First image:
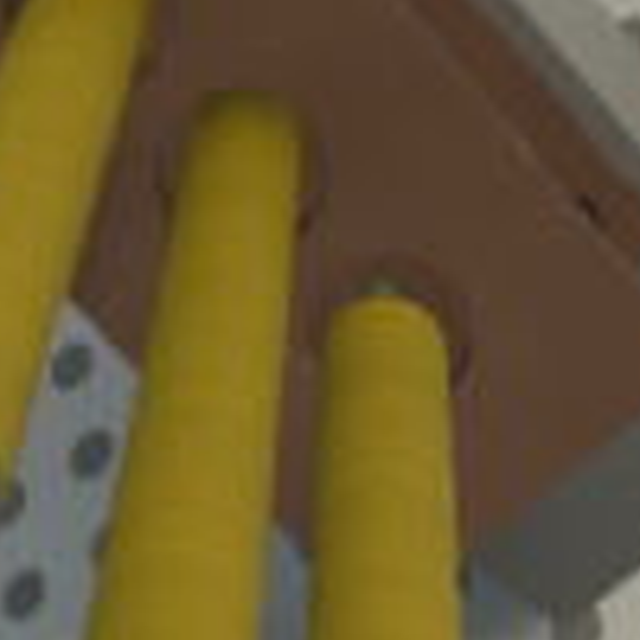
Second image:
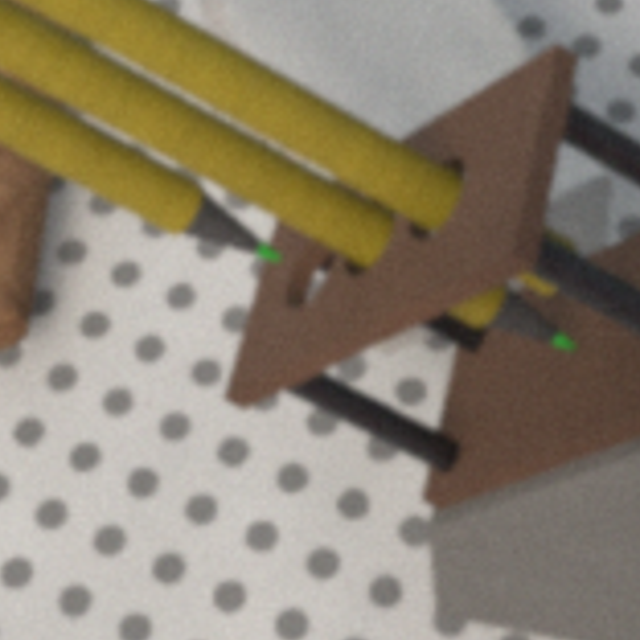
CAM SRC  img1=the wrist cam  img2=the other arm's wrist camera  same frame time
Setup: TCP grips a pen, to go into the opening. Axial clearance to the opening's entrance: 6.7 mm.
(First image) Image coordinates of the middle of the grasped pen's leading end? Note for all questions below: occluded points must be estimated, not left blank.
[383, 291]

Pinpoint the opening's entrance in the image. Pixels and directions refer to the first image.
[387, 335]

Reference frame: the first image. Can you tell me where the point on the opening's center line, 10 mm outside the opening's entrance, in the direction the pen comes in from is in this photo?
[387, 378]

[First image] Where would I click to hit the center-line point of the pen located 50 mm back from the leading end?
[383, 551]

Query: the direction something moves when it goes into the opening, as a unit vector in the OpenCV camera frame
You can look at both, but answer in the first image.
[0.00, -0.39, 0.92]

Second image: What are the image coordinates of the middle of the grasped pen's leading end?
[279, 259]

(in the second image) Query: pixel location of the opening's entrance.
[310, 269]

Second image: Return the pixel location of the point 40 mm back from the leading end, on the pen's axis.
[22, 120]

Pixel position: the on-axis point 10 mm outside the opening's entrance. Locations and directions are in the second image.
[250, 237]

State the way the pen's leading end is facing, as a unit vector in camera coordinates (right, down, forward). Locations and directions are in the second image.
[0.82, 0.48, 0.31]

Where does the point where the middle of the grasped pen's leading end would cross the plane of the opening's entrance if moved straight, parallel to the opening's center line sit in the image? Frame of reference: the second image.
[320, 281]

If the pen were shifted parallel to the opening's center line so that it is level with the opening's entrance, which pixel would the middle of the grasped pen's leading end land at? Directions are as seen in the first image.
[383, 264]

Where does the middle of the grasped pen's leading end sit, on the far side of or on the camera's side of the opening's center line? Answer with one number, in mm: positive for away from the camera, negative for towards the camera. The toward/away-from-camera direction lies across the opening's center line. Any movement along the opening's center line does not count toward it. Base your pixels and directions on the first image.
-5.1

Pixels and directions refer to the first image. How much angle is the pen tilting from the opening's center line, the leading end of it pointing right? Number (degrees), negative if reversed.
0
